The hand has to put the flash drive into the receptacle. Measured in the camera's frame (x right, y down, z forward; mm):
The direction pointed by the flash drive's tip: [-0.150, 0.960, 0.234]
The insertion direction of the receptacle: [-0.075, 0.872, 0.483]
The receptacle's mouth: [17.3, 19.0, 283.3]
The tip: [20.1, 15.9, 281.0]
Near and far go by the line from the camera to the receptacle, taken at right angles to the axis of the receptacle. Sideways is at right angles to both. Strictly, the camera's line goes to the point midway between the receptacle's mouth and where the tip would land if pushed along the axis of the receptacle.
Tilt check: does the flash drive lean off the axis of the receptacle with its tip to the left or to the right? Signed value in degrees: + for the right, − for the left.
-2.6

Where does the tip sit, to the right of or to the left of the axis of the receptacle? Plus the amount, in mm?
Right, 2 mm

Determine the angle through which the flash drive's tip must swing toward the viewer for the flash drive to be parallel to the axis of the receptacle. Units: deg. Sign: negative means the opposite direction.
-15.6
